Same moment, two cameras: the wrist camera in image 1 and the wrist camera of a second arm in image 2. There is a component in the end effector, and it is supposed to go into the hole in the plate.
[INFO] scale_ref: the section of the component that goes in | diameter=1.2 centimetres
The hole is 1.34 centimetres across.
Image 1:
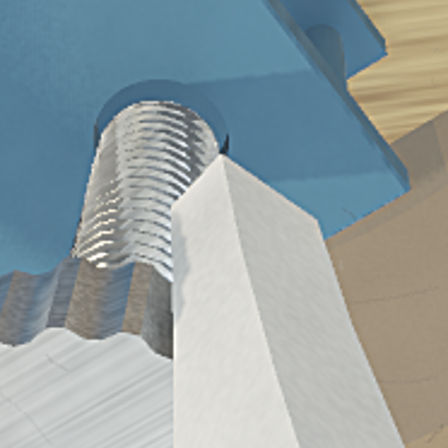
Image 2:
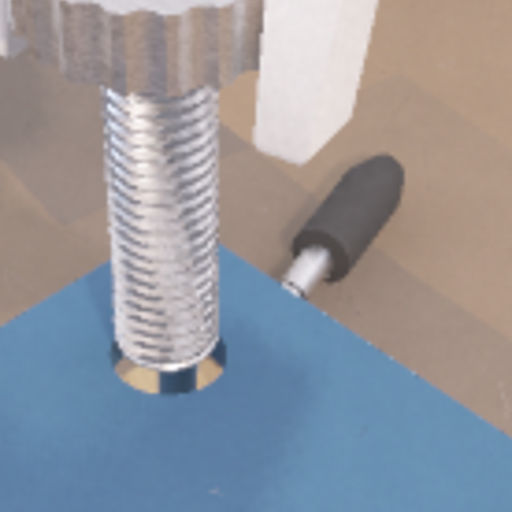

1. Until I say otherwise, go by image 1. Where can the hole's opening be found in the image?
[160, 140]

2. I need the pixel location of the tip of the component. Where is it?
[159, 152]

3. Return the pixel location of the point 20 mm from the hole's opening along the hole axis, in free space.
[149, 247]

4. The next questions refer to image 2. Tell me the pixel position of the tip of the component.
[167, 336]

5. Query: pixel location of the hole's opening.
[168, 353]

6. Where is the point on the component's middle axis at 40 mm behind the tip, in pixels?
[158, 50]

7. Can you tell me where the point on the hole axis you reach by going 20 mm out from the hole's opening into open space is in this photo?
[169, 218]

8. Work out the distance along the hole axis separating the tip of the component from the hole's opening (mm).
2.7 mm

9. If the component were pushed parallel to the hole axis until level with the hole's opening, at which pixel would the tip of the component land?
[167, 353]

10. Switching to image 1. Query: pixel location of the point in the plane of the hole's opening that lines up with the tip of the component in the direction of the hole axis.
[161, 139]

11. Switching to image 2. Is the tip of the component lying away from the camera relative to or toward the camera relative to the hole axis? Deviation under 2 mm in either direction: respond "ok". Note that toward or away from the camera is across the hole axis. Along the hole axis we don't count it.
ok

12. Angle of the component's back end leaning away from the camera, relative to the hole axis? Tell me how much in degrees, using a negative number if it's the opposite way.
-2.4

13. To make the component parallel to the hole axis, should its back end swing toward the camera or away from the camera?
away

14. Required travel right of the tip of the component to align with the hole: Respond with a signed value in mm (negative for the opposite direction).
0.2

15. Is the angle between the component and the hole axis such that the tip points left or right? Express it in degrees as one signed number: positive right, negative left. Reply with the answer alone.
1.4

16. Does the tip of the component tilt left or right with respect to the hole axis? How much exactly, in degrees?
right, 1.4°

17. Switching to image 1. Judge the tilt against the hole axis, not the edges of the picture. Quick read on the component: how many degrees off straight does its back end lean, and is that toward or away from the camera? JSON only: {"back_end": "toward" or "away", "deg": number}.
{"back_end": "toward", "deg": 1.6}

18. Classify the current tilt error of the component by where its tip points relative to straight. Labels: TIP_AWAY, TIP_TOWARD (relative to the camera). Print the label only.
TIP_AWAY
